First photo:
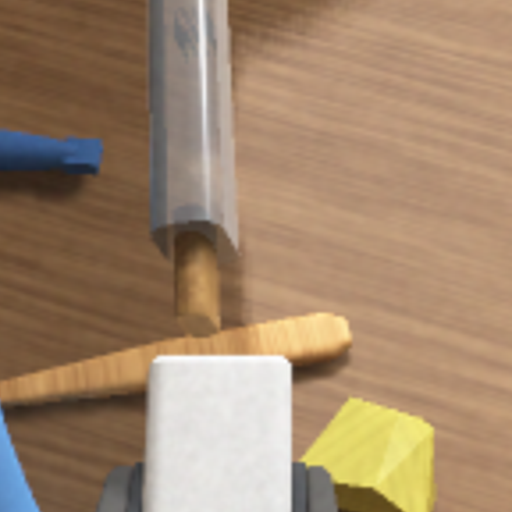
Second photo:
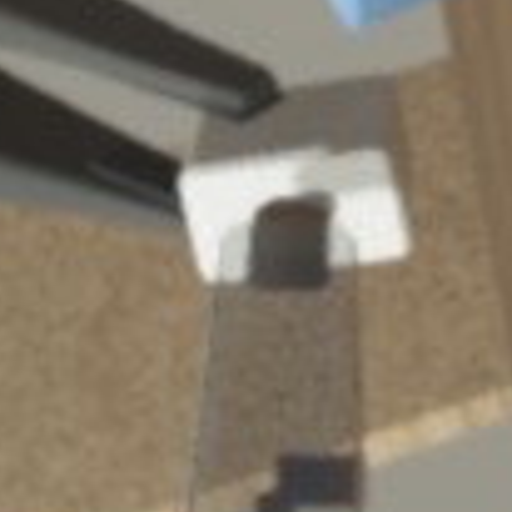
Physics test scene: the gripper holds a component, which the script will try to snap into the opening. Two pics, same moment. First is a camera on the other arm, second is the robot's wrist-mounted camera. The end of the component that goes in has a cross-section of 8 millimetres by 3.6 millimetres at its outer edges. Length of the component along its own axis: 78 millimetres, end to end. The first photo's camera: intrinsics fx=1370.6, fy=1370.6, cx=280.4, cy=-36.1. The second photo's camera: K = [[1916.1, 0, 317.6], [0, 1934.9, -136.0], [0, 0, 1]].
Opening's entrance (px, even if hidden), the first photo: (219, 380)
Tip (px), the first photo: (197, 326)
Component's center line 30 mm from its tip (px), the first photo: (190, 68)
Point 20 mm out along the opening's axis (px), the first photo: (223, 190)
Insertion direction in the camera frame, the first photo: [0.00, 0.87, -0.49]
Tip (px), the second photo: (290, 217)
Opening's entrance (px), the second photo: (299, 210)
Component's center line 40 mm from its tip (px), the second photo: (278, 443)
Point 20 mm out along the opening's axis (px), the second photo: (282, 320)
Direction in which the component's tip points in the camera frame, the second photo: [0.01, -0.26, 0.97]
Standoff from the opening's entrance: 5.5 mm
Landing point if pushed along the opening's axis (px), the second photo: (295, 190)
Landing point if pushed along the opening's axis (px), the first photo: (196, 381)
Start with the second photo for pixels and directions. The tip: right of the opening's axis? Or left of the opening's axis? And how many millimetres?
Left, 0.7 mm
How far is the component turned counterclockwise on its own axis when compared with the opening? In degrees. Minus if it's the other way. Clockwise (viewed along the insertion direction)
-11
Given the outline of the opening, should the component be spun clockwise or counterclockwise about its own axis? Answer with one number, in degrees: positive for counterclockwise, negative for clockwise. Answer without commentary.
11
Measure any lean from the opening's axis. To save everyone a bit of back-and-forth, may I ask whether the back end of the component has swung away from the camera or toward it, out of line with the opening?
Toward
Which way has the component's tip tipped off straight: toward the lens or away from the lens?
Away from the lens, by 5°.
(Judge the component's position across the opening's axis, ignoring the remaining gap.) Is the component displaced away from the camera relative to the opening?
No
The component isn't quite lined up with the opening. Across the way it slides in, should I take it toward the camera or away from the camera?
away
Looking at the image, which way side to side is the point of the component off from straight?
Left
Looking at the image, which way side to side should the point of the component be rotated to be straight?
Right
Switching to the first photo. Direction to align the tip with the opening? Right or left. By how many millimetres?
Right, 2.3 mm
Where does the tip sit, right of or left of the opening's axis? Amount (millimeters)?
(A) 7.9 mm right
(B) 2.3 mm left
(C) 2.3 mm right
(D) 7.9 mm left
B
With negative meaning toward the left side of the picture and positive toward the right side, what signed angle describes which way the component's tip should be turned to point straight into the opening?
-3°
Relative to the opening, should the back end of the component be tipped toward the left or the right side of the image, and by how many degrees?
Toward the right side, 3 degrees
